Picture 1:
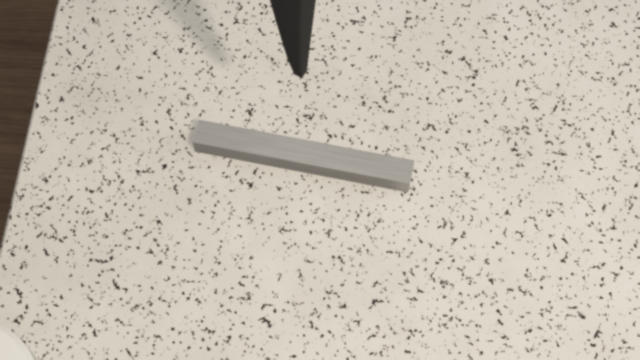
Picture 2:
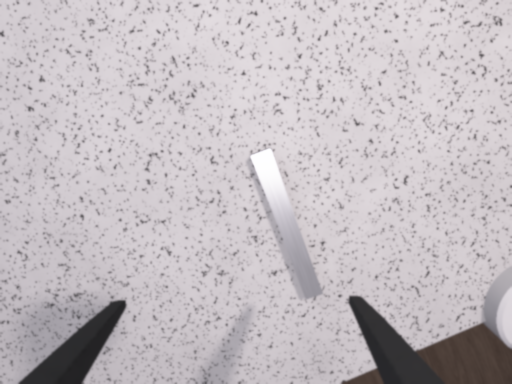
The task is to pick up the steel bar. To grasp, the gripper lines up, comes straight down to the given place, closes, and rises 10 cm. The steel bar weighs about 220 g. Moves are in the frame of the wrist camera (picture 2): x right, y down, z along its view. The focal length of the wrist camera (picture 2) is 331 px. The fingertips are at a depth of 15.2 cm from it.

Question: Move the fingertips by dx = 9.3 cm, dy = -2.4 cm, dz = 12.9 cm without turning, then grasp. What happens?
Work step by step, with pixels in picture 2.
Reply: Open fingertips: [295, 224] and [415, 221]
Their height above the table: 0.8 cm
Way in: a finger hits the steel bar at [291, 224].
Answer: A finger hits the steel bar on the way in.
